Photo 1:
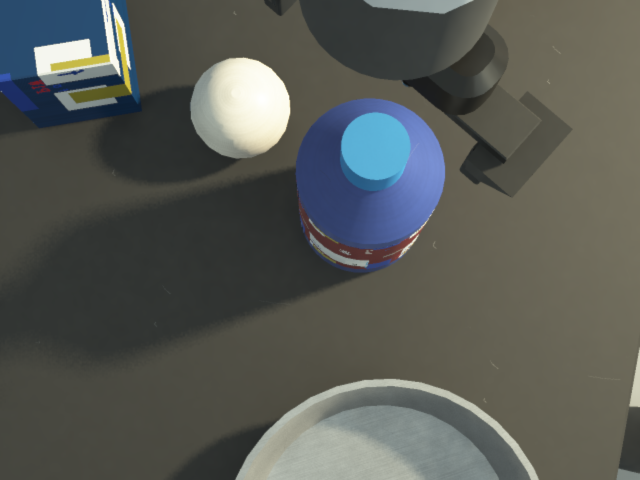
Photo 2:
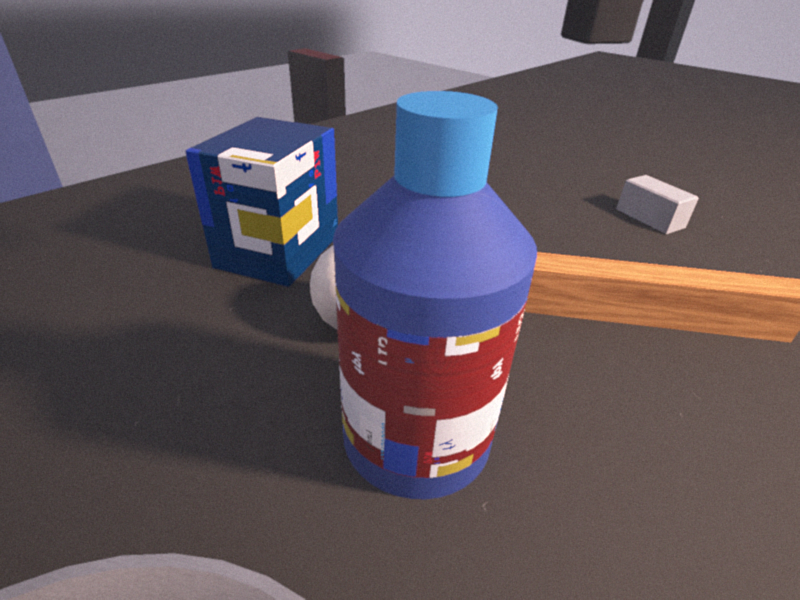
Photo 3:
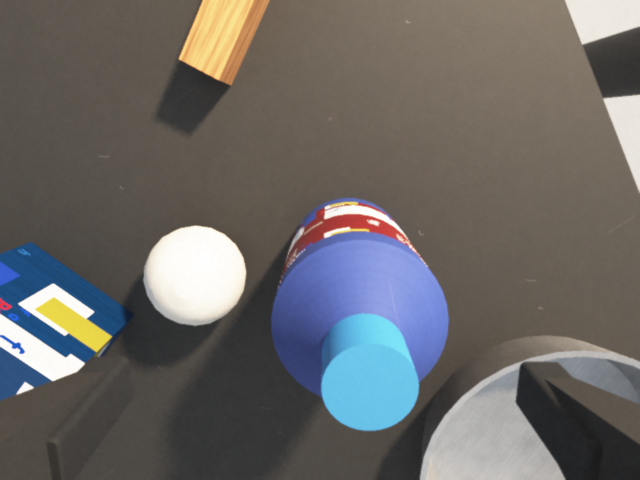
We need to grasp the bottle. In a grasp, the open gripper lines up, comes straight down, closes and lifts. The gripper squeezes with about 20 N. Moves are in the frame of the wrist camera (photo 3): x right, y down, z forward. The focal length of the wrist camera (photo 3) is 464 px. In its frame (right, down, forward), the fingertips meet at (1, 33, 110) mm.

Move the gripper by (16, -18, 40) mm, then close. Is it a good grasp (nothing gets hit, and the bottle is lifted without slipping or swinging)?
No

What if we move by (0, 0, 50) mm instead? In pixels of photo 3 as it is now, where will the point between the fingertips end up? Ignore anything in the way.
(322, 336)

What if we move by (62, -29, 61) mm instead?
(491, 250)

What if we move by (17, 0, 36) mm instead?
(376, 345)

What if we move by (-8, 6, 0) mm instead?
(289, 406)
